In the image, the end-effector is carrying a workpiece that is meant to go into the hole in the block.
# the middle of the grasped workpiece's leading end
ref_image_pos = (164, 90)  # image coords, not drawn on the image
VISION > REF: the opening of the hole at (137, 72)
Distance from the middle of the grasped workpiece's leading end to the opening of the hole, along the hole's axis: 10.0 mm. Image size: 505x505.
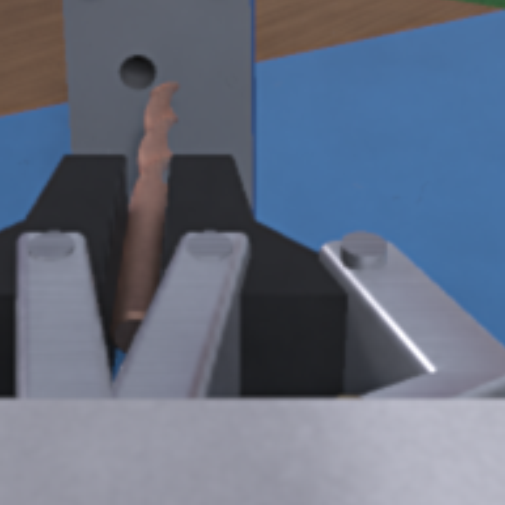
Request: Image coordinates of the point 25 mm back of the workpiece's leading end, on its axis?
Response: (156, 156)
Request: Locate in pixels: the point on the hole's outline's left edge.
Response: (119, 71)
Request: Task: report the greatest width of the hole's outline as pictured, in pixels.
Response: 37 px
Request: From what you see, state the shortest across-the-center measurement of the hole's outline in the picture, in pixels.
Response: 35 px
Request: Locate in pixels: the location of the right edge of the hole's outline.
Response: (156, 74)
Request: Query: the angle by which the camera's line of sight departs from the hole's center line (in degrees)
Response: 19°
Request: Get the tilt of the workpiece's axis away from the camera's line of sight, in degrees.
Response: 23°
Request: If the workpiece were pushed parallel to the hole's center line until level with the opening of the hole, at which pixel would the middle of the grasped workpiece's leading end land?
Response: (165, 71)
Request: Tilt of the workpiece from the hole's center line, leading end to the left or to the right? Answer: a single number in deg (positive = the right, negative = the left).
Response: 1
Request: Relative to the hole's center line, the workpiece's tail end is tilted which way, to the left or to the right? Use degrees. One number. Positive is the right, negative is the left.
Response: -1
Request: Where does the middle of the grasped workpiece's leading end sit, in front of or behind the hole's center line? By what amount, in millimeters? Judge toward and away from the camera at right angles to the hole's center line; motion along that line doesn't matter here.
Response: In front, 0.7 mm
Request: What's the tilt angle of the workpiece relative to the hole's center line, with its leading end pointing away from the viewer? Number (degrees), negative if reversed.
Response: -2
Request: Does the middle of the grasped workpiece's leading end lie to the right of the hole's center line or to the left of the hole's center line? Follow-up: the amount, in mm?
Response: Right, 5.0 mm
